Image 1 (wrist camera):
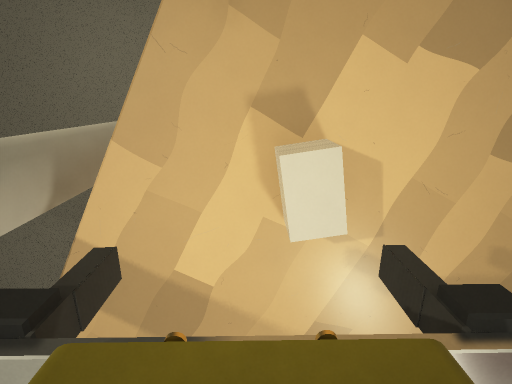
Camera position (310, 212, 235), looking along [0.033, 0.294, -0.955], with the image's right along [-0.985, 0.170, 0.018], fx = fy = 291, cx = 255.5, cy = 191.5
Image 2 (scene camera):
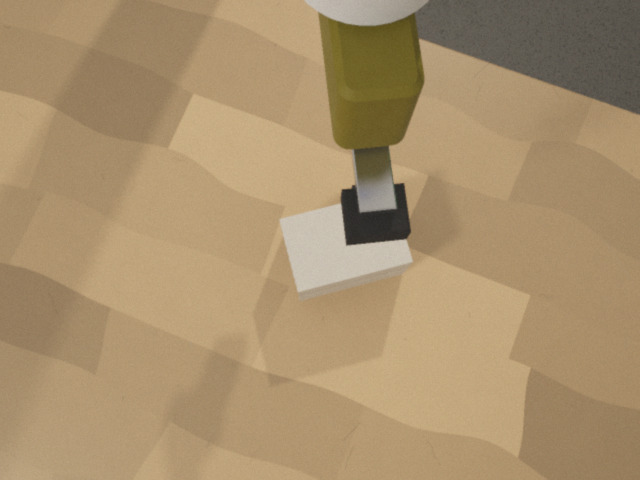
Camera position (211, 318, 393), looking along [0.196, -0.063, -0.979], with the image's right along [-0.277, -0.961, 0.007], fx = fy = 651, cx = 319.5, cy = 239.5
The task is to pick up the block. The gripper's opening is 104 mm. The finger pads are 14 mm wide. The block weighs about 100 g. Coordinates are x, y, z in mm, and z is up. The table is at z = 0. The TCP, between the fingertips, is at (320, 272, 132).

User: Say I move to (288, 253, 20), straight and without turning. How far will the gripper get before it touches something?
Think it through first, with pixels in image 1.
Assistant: Path of the gripper's tip: (251, 261) to (288, 153)
Height above the table: 132 mm to 20 mm
Nothing is in the way.
Answer: All the way
